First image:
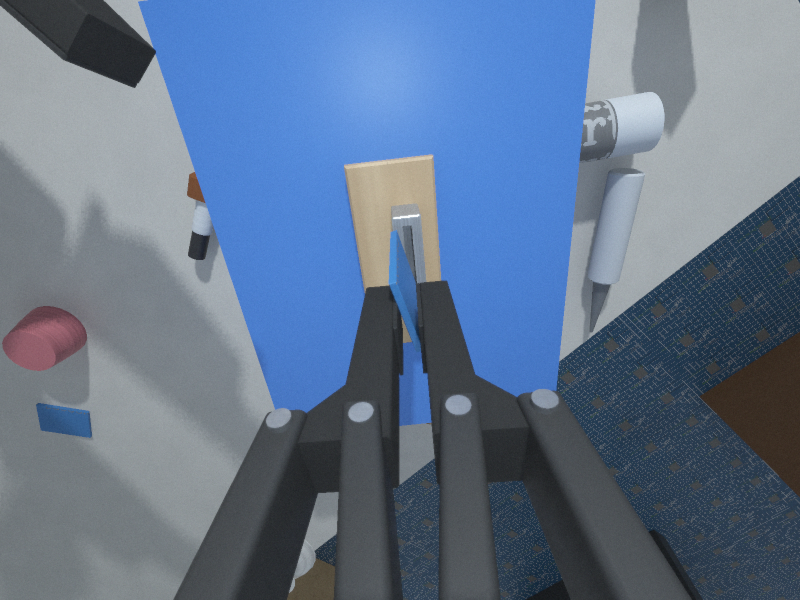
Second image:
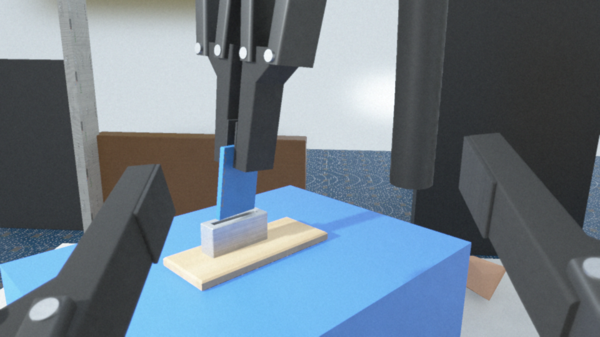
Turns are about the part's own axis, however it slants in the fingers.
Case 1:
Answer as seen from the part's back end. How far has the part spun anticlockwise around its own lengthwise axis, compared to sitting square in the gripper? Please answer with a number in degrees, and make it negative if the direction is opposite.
+12.3
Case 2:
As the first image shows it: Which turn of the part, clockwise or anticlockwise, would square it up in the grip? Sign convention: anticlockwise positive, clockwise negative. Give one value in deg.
-12.3
